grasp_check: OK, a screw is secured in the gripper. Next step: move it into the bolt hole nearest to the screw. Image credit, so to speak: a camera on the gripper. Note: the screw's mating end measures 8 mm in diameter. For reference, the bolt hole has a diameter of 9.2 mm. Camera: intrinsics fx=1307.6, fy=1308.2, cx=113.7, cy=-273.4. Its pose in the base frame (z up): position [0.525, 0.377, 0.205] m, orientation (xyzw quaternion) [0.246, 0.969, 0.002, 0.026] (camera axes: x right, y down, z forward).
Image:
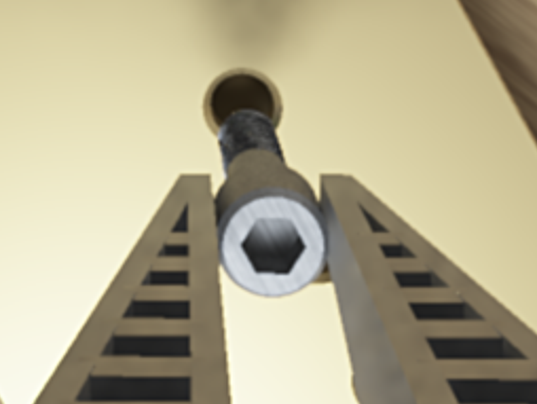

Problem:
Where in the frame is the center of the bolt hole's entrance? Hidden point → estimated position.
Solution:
(242, 107)
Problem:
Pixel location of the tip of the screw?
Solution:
(247, 138)
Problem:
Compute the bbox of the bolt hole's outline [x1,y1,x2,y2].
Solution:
[210, 75, 275, 140]
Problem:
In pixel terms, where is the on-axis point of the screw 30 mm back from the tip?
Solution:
(272, 242)
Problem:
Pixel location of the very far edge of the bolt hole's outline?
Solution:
(247, 139)
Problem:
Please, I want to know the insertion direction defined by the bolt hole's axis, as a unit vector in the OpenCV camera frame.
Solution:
[0.05, -0.02, 1.00]
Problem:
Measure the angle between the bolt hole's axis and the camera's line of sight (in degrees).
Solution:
17°
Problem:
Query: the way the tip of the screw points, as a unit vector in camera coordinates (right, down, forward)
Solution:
[0.01, -0.06, 1.00]
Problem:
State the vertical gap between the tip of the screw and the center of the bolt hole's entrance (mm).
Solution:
12.8 mm
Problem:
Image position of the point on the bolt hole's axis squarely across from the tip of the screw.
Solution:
(247, 137)
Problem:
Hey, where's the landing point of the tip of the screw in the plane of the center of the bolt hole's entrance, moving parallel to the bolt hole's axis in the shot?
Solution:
(242, 108)
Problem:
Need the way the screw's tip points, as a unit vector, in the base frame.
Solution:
[0.01, -0.06, -1.00]
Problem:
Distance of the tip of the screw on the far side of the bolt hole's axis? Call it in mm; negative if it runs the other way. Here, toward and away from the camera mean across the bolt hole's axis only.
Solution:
0.0
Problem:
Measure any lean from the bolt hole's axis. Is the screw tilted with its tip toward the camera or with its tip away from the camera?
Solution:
It's tilted 3° with its tip toward the camera.
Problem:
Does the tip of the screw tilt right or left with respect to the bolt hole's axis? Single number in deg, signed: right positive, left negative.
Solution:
-2
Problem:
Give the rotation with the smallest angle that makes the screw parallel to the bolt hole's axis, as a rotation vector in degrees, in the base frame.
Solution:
[3, 1, 0]
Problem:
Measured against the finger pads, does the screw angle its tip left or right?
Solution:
left
